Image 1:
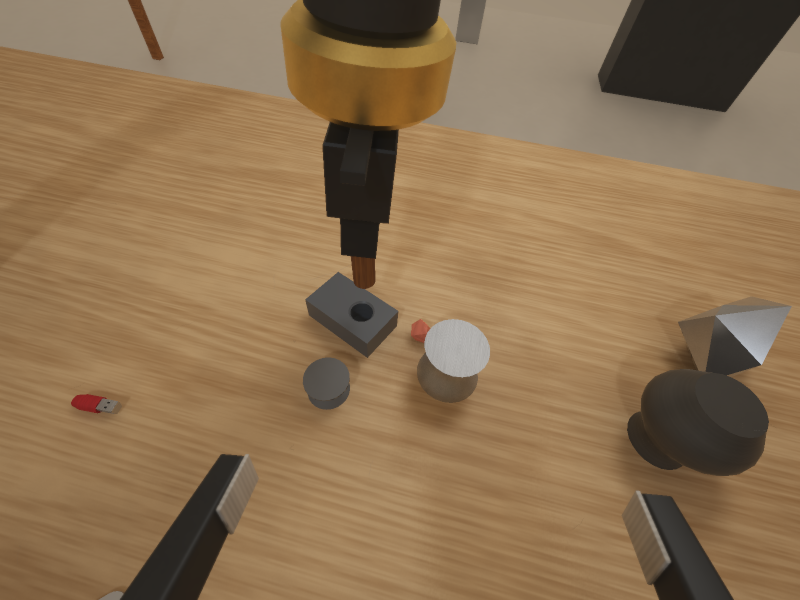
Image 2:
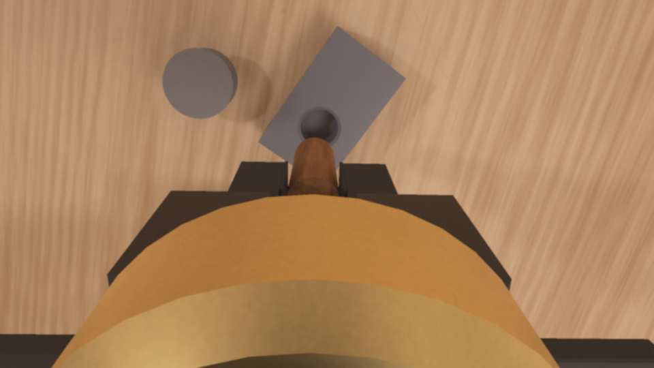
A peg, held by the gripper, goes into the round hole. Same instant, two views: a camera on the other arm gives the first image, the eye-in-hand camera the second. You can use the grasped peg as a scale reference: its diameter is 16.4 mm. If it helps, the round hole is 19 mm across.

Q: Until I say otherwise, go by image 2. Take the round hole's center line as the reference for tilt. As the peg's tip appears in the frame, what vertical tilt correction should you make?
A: Tip tilted up

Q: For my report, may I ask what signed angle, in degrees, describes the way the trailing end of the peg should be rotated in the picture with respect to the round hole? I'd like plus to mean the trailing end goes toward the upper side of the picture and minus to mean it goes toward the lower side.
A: -1.8°

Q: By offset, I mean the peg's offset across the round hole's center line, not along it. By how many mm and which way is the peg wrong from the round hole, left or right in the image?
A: 2.4 mm left

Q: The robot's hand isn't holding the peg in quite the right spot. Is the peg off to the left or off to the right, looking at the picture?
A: It's off to the left.

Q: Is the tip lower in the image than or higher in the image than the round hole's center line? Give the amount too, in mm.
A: Lower, 3.3 mm

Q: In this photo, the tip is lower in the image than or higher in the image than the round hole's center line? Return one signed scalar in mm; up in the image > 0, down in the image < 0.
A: -3.3

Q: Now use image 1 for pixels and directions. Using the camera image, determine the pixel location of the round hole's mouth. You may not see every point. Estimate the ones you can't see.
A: (361, 311)

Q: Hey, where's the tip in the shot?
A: (364, 280)

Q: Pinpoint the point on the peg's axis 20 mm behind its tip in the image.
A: (363, 261)

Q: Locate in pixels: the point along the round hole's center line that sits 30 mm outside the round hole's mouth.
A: (360, 289)

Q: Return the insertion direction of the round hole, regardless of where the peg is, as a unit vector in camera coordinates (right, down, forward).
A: [-0.06, 0.60, 0.80]

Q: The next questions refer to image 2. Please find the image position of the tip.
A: (314, 156)

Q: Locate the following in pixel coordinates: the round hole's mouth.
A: (319, 128)

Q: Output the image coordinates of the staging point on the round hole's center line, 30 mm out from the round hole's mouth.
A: (319, 141)

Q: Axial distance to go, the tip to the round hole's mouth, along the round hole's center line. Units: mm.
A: 43.7 mm

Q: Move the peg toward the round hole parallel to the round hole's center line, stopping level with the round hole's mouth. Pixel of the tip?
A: (314, 135)

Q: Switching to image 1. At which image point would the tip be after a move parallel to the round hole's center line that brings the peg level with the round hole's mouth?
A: (365, 313)

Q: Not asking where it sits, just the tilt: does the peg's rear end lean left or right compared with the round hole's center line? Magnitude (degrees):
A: Left, 1.8 degrees

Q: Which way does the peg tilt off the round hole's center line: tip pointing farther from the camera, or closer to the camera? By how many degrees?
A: 0.0 degrees
